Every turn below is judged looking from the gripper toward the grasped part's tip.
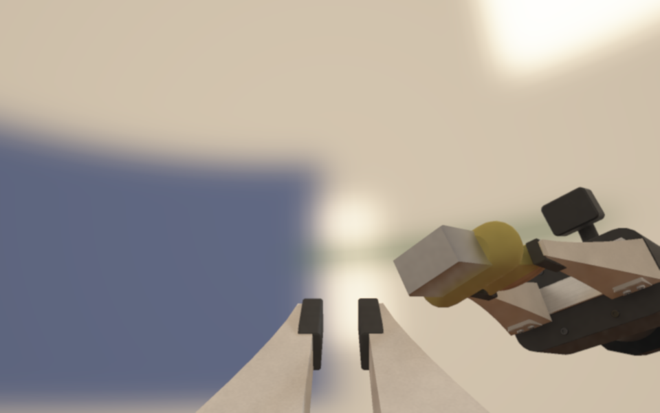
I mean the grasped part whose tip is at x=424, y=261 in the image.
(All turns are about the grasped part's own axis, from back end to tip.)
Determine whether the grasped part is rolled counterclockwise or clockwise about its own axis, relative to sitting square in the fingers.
clockwise
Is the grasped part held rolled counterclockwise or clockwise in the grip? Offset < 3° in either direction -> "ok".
clockwise
